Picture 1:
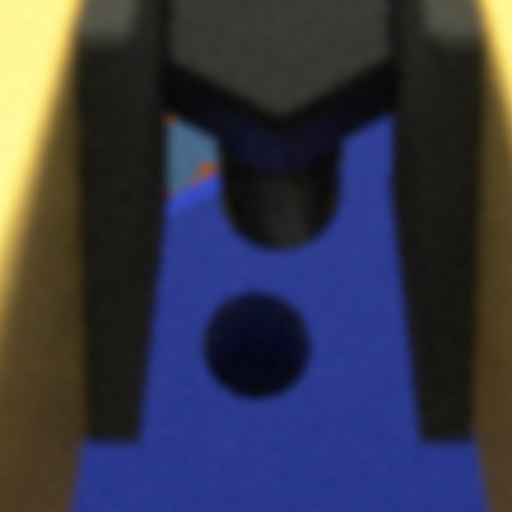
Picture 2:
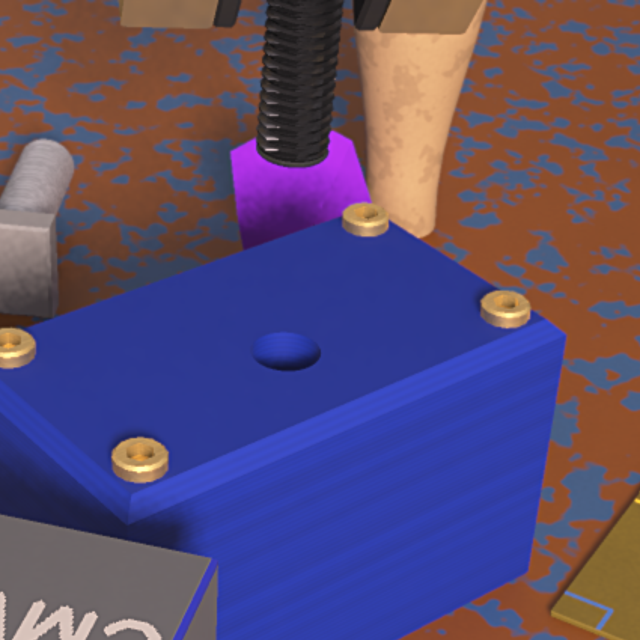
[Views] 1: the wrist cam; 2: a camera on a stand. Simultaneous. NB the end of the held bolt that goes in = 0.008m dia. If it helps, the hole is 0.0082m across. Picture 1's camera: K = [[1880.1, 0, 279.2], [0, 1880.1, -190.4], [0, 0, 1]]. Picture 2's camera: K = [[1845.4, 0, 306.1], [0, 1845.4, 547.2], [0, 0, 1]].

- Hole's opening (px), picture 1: [256, 345]
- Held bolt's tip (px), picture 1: [279, 195]
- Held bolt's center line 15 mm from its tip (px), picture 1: [279, 99]
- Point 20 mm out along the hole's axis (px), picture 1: [265, 255]
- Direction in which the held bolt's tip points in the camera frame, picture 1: [0.00, 0.53, 0.85]
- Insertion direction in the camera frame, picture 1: [-0.04, 0.54, 0.84]
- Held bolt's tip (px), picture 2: [291, 152]
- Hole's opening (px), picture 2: [285, 351]
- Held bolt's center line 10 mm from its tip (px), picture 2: [299, 63]
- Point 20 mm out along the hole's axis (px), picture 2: [293, 196]
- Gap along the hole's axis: 26.3 mm
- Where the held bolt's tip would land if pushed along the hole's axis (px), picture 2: [281, 360]
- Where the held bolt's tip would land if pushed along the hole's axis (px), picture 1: [266, 321]
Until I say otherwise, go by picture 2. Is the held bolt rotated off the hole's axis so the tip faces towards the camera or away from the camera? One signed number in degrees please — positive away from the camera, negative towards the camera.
-1
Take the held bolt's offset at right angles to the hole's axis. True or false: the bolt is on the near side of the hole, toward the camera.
True
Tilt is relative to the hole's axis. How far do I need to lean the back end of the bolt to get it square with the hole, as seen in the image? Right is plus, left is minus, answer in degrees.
-2°
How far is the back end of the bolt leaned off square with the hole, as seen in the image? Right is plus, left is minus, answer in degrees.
2°
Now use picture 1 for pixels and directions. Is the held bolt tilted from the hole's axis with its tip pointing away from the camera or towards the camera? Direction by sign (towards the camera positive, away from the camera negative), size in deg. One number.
0
